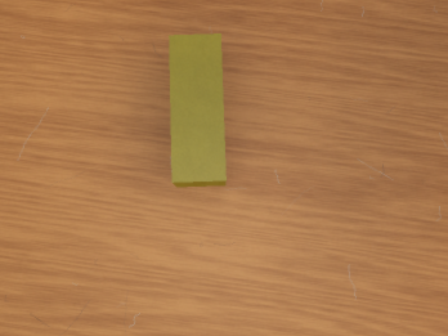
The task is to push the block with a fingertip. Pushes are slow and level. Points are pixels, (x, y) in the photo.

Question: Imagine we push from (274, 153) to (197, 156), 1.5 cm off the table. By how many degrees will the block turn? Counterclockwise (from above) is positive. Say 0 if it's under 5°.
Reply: -25
